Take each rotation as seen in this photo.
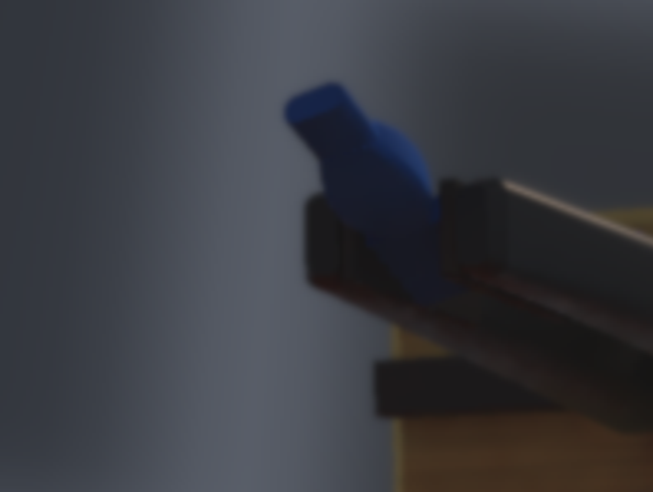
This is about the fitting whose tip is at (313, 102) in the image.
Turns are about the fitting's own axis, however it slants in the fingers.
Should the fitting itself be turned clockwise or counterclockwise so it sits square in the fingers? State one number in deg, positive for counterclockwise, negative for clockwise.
-17
